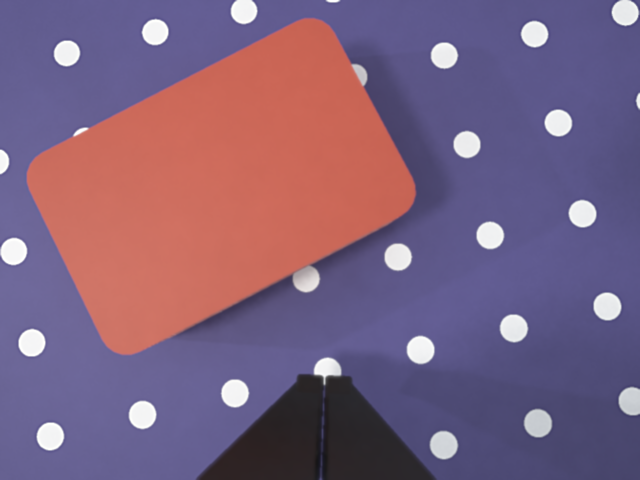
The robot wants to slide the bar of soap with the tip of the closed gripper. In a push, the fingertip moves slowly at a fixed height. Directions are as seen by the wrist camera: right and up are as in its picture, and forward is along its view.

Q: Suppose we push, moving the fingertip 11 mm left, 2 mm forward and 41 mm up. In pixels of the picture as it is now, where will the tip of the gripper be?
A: [282, 231]

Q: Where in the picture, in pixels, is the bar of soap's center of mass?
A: [230, 191]

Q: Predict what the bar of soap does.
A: It slides, and turns counterclockwise by about 5° (seen from above).

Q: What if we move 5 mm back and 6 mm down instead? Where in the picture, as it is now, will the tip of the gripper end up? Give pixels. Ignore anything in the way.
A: [324, 415]
